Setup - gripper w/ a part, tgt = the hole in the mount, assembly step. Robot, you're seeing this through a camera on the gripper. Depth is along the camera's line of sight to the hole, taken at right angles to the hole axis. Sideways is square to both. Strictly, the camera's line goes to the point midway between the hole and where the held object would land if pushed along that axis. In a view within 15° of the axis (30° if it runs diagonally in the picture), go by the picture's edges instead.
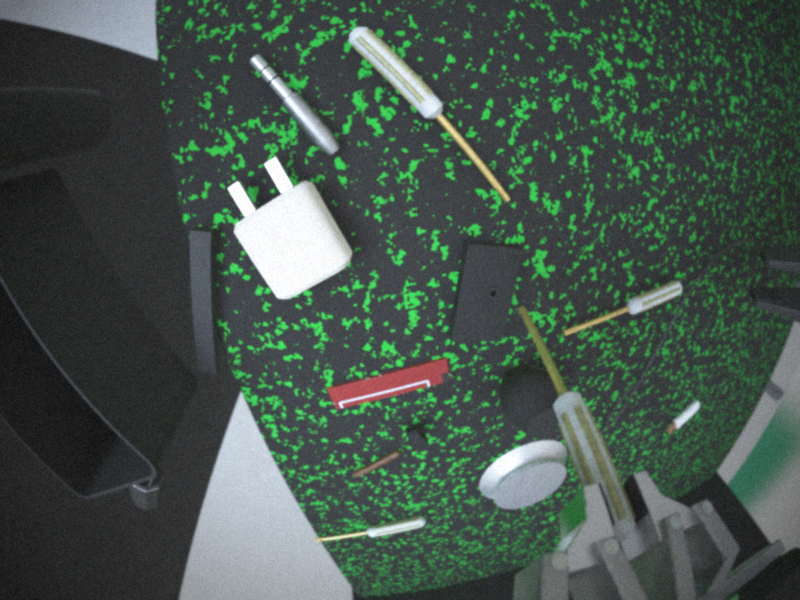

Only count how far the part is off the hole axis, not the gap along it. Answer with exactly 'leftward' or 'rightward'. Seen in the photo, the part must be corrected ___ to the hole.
leftward
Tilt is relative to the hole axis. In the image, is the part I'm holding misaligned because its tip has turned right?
Yes
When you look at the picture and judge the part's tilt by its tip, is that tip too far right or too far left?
The tip is too far right.
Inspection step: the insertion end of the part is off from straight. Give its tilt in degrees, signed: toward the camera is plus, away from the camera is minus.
2°
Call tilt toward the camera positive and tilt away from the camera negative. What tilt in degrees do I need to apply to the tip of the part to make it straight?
-2°
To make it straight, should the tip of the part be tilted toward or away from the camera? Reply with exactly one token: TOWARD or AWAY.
AWAY
